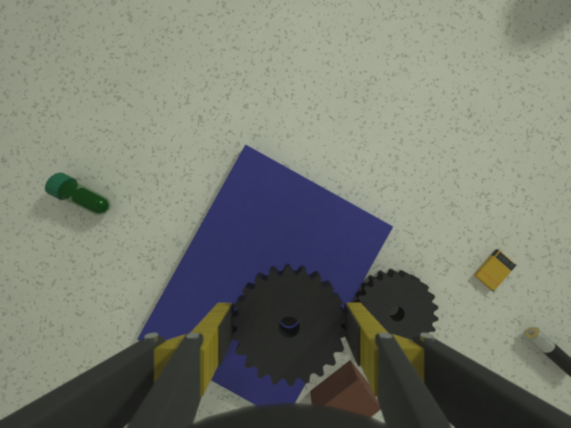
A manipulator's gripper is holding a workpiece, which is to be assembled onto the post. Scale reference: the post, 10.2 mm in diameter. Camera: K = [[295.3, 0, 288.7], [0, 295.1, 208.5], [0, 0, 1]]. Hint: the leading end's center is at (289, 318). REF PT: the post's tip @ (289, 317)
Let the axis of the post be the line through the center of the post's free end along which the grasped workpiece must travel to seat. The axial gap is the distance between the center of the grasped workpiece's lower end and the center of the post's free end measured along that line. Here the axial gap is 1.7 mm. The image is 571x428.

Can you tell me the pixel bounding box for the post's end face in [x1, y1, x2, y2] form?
[279, 307, 298, 326]
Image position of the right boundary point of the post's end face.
(298, 317)
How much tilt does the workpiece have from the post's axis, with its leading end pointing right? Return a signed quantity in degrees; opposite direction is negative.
0
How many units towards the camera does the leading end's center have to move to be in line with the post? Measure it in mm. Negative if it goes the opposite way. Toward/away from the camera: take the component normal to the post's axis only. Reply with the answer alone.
0
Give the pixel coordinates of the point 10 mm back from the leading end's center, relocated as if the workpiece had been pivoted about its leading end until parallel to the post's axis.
(289, 325)
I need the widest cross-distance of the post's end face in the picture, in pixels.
19 px
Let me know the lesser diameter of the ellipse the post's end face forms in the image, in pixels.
19 px
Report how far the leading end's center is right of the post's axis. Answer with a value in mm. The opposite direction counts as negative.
0
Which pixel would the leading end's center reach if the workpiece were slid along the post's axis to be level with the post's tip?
(289, 317)
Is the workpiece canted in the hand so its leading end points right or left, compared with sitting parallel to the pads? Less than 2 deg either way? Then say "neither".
neither
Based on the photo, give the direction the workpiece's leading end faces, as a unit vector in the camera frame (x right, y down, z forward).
[0.00, 0.00, 1.00]
